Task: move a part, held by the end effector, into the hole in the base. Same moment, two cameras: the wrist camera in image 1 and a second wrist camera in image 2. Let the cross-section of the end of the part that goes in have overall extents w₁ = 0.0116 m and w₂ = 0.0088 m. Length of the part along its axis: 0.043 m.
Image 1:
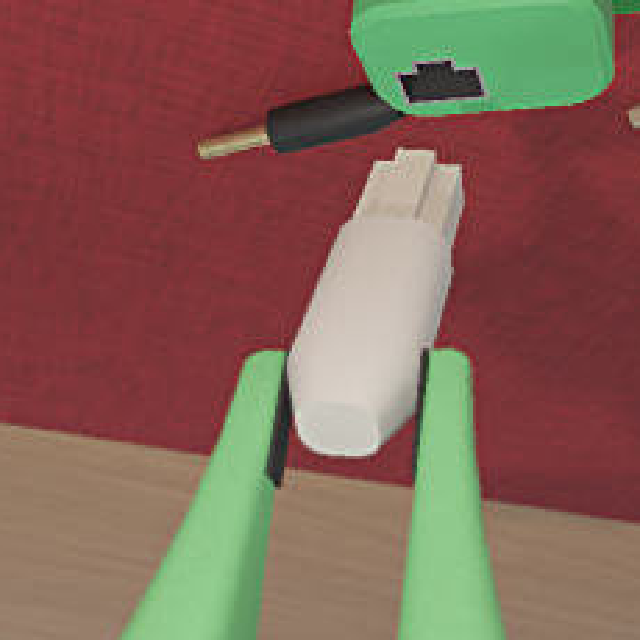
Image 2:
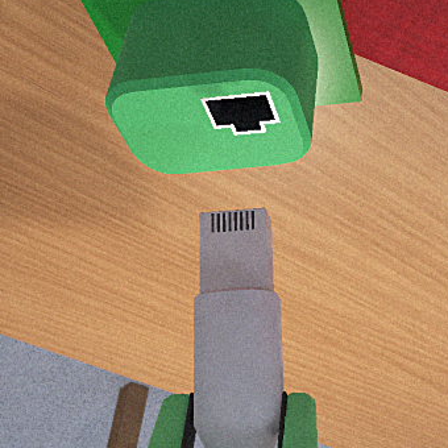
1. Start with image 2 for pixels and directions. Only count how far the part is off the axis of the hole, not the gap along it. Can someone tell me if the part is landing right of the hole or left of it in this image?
It's landing right of it.

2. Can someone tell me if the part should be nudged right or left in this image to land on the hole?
It should be nudged left.

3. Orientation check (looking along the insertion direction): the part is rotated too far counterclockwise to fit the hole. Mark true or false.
False

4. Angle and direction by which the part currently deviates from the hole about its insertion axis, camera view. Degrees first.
7.6° clockwise

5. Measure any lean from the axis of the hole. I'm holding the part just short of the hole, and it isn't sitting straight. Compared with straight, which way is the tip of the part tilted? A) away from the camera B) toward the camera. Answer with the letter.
B

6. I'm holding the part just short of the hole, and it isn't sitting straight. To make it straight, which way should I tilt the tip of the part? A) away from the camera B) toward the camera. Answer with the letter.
A

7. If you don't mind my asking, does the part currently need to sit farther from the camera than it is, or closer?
closer

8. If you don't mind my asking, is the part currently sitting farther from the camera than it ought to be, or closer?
farther

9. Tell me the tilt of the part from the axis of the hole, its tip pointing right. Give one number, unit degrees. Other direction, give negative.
-9.4

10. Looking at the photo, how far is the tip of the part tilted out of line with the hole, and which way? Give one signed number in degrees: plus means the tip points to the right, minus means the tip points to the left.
-9.4°
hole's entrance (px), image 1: (442, 85)
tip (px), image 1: (420, 181)
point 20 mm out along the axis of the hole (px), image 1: (431, 197)
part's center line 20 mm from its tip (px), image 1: (386, 282)
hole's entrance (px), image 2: (240, 110)
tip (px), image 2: (236, 215)
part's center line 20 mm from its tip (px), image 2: (238, 325)
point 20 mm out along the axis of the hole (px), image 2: (227, 191)
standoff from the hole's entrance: 21.0 mm
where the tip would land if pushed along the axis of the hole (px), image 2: (249, 131)
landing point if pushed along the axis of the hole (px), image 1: (432, 62)

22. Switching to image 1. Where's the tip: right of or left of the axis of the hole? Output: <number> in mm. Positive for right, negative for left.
-1.7

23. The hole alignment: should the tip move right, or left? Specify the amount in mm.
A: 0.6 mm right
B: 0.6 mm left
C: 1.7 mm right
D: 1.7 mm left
C

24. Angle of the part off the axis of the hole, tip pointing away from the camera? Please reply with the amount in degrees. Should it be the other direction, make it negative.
17.5

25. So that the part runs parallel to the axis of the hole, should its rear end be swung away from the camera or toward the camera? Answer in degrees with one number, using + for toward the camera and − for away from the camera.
-17.5

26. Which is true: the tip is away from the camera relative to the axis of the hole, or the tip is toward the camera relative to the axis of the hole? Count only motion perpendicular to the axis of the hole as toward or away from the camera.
toward

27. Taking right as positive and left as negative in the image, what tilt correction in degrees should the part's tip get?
-7.8°
